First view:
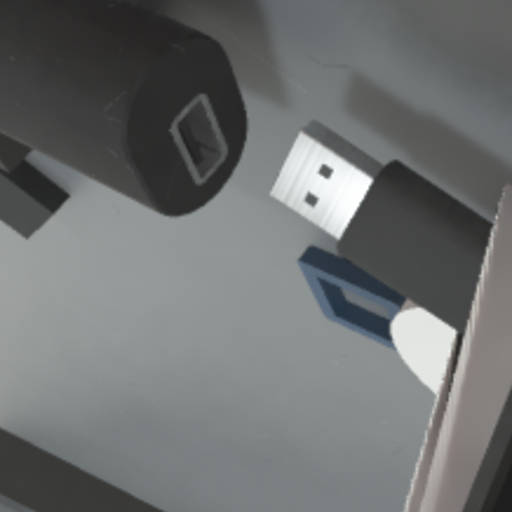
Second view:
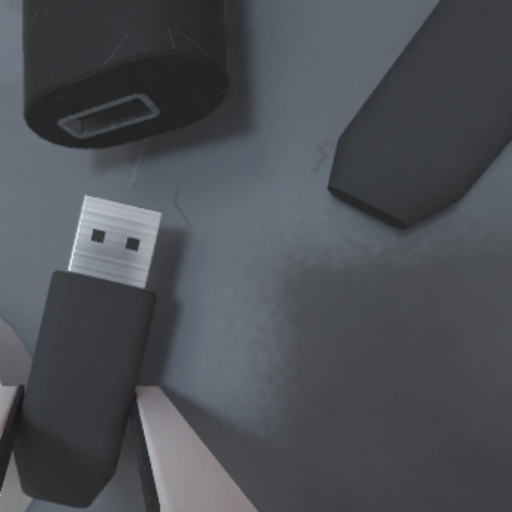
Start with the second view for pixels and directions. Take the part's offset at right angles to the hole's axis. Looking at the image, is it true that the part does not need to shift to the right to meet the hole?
Yes
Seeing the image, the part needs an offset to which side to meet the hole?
The left
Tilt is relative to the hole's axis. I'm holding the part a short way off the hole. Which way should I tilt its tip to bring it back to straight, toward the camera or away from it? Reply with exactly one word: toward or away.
away
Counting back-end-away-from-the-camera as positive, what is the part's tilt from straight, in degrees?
7 degrees
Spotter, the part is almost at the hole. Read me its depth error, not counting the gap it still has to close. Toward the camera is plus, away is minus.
-3 mm
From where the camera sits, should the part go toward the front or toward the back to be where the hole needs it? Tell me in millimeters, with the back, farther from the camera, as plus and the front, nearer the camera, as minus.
-3 mm
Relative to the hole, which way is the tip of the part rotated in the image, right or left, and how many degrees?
Right, 15 degrees
